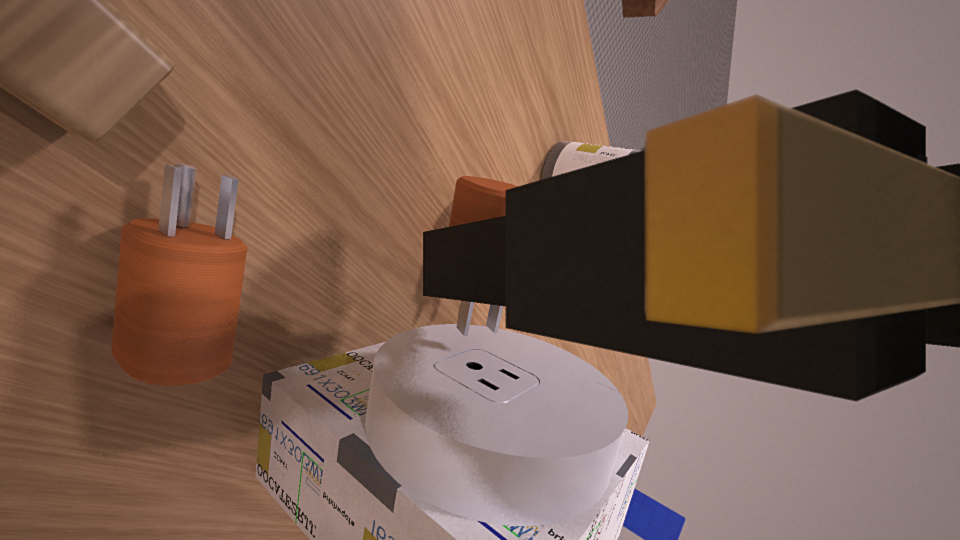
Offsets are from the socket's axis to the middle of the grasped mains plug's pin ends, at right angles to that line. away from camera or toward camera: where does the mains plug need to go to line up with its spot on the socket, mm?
toward camera, 15 mm
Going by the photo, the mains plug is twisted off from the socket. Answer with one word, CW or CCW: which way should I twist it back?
CCW
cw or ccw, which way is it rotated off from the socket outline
cw
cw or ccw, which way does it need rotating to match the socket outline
ccw
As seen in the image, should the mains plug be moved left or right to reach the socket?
Right
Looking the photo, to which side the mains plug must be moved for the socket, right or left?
Right
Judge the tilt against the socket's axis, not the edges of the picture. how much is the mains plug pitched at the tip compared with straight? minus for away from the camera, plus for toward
-5°
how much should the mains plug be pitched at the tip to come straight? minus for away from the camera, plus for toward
+5°
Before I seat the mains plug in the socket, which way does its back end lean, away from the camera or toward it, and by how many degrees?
Toward the camera, by 5 degrees.
